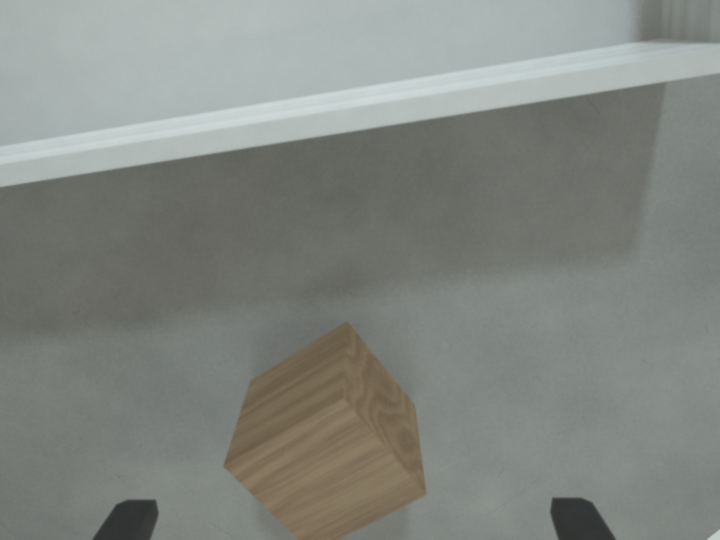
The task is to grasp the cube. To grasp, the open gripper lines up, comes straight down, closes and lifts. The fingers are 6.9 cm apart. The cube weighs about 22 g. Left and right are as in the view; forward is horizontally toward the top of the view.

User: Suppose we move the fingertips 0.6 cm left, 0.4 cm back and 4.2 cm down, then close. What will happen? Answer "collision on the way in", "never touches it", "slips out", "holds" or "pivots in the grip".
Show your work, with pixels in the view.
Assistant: Open fingertips: (194, 382) and (474, 380)
Their height above the table: 1.5 cm
Way in: clear.
The fingers overlap it by 1.8 cm from their tips.
They meet a corner or a slope.
That's too steep for friction to hold.
Answer: slips out
